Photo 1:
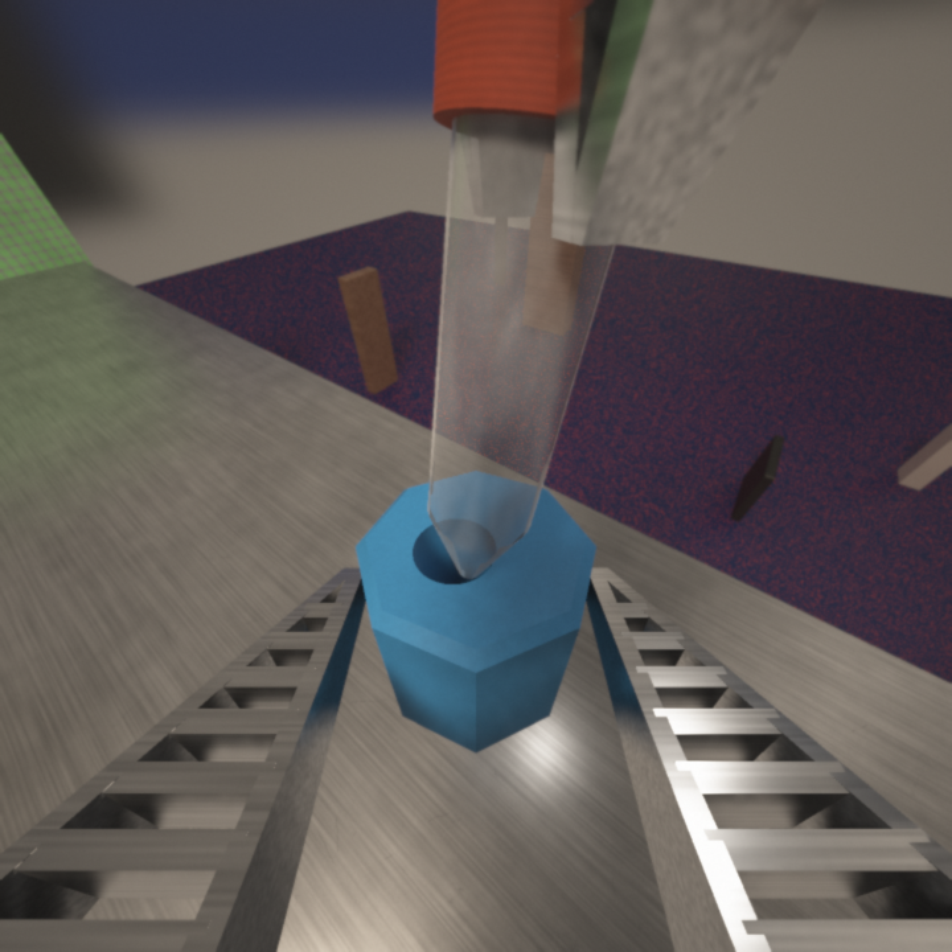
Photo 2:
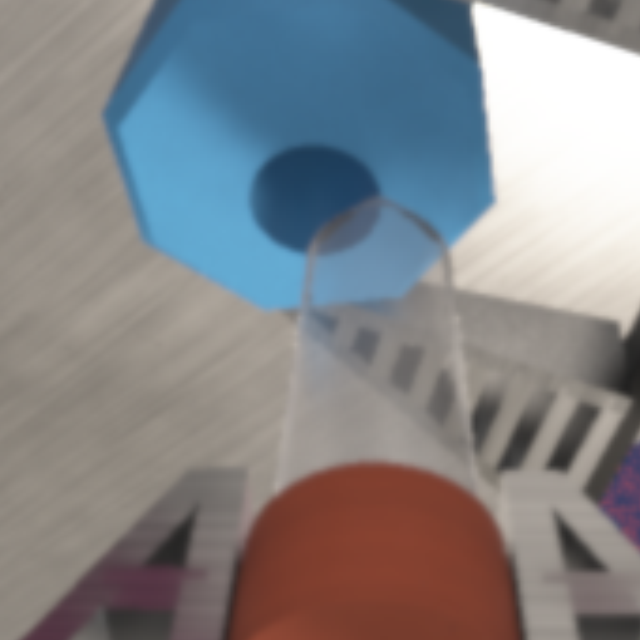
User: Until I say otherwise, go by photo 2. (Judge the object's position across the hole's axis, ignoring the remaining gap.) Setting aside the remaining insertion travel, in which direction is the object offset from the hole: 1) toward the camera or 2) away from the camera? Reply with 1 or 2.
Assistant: 1

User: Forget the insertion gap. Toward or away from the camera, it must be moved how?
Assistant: Away from the camera

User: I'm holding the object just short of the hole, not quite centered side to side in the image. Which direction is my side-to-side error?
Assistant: Rightward.

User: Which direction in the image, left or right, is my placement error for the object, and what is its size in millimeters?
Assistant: Right, 8.2 mm

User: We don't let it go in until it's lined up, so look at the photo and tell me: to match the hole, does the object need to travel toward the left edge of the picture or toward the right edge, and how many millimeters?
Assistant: Toward the left edge, 8.2 mm

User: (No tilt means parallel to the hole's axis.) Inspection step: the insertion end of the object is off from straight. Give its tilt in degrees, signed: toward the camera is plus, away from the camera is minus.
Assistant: -7.5°

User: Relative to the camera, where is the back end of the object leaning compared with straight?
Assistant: Toward the camera

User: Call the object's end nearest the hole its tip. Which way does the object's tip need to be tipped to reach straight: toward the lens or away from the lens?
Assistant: Toward the lens, by 7.5°.
